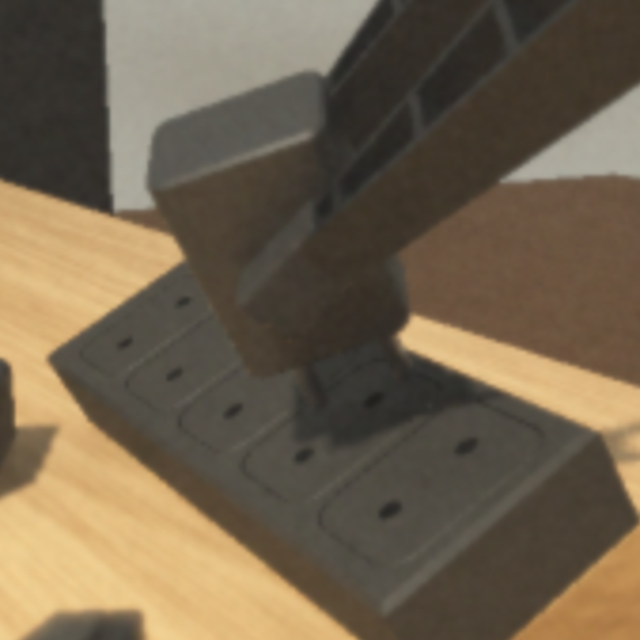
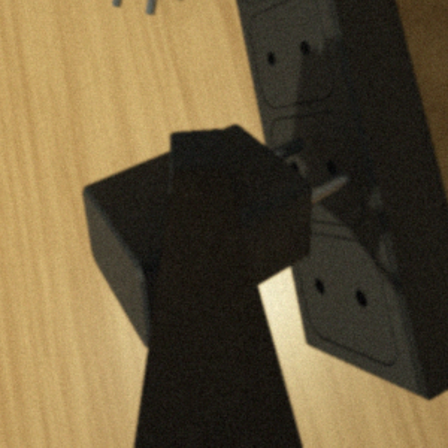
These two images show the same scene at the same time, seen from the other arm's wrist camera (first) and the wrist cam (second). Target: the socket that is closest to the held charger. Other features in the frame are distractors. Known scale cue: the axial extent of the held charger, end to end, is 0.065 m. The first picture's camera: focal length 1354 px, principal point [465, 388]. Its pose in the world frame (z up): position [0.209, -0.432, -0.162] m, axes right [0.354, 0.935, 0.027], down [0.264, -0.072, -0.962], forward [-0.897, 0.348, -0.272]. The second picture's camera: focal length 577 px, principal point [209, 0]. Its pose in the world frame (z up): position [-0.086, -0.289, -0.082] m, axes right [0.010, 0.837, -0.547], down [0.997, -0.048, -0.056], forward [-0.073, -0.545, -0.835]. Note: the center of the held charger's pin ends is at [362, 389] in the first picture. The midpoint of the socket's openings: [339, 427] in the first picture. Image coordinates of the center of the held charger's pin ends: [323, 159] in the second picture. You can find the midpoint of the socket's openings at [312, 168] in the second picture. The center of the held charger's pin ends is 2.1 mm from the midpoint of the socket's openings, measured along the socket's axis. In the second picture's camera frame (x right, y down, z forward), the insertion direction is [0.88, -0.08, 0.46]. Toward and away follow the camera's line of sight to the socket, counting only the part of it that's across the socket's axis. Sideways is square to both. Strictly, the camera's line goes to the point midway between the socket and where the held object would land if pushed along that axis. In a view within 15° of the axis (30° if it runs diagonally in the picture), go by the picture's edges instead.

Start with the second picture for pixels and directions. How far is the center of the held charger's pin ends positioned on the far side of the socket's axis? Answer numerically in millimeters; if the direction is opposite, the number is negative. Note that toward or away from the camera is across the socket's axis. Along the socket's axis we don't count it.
-9.5

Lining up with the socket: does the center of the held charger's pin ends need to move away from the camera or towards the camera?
Away

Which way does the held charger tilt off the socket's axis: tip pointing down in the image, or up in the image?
Up

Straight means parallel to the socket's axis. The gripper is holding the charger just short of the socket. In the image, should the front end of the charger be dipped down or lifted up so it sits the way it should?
down

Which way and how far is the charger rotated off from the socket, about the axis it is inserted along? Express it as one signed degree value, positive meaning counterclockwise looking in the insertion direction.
-33°

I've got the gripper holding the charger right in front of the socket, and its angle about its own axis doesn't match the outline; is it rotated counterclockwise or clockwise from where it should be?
It's rotated 33° clockwise from where it should be.
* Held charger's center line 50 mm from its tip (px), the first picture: [267, 194]
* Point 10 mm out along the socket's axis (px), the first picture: [317, 389]
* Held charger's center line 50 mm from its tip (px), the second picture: [170, 235]
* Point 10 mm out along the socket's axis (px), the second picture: [285, 175]
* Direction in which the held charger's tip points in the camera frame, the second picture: [0.84, -0.24, 0.49]
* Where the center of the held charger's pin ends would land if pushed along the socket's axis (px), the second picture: [329, 157]
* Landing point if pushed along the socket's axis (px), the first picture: [366, 397]

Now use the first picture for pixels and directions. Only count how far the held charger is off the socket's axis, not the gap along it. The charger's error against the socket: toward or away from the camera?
Away

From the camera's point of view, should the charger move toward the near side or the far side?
Toward the near side.
